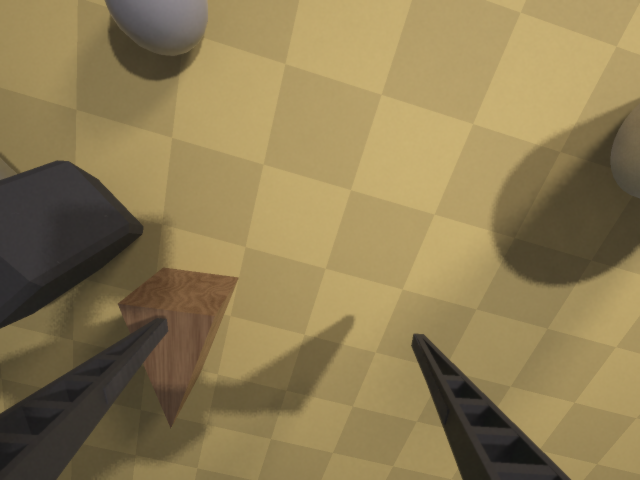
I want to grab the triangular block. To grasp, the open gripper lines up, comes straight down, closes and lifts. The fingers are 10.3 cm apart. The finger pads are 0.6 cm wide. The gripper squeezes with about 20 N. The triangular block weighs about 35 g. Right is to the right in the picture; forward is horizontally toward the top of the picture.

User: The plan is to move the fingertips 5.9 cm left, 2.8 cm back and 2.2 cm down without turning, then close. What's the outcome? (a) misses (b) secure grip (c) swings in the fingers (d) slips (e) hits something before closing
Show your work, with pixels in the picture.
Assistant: Open fingertips: [86, 343] and [282, 355]
Their height above the table: 2.3 cm
Way in: clear.
The fingers overlap it by 1.5 cm from their tips.
Width at the pads: 2.3 cm
Once gripped, the pads press on it about 15° from head-on.
Weight: about 35 g
Center of mass: [186, 328], 1.0 cm horizontally from the middle of where it's gripped
The pads can hold that.
Answer: b

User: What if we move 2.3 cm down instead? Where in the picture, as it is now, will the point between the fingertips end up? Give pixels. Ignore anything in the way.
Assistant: [295, 303]

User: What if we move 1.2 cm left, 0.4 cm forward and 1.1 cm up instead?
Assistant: [254, 339]

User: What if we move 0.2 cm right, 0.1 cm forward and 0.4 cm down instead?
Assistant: [295, 324]

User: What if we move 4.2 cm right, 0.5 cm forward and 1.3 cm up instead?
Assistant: [399, 342]
